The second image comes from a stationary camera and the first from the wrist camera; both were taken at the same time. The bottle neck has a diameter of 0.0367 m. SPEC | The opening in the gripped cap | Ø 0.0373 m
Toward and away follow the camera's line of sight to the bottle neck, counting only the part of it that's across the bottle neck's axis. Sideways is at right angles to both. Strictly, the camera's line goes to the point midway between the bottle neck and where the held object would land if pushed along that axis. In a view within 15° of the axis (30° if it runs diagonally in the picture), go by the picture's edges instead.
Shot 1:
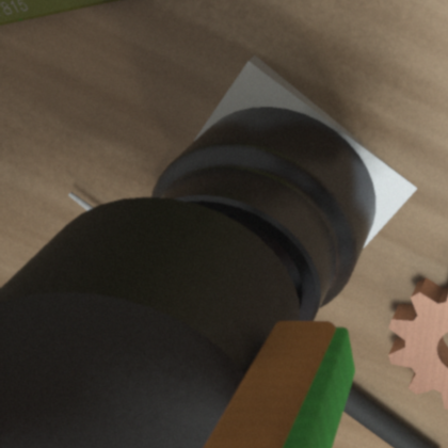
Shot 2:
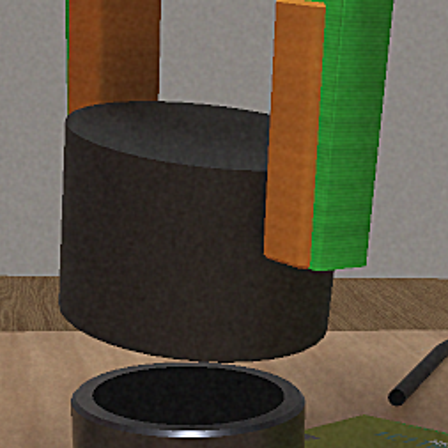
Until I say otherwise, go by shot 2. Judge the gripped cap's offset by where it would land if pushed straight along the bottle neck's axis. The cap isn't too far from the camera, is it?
Yes, it is.
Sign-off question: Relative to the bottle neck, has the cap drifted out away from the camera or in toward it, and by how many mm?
Out away from the camera, 4.3 mm
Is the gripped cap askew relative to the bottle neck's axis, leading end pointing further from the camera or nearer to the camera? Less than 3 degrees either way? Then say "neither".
further
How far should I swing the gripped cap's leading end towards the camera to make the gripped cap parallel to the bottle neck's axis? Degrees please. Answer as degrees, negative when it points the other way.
3.9
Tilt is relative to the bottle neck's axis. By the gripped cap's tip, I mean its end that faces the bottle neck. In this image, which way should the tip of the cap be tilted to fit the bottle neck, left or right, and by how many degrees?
Right, 4.5 degrees
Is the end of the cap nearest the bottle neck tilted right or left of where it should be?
left
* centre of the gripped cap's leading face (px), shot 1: (176, 303)
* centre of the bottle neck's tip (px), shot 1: (223, 281)
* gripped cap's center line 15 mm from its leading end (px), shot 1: (143, 356)
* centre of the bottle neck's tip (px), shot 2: (189, 394)
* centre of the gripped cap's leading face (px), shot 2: (194, 314)
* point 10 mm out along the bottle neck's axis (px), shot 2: (188, 332)
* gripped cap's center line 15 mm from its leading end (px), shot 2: (201, 221)
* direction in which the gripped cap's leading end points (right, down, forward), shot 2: [-0.13, 0.89, 0.44]
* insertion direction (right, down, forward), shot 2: [-0.04, 0.92, 0.39]
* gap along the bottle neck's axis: 11.7 mm
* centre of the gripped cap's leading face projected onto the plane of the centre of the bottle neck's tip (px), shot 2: (195, 385)
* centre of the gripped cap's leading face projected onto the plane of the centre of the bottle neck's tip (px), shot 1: (204, 267)
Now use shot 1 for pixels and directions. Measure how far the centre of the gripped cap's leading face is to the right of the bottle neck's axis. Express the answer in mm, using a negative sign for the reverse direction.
-4.4
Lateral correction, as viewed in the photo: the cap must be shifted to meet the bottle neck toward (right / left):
Right
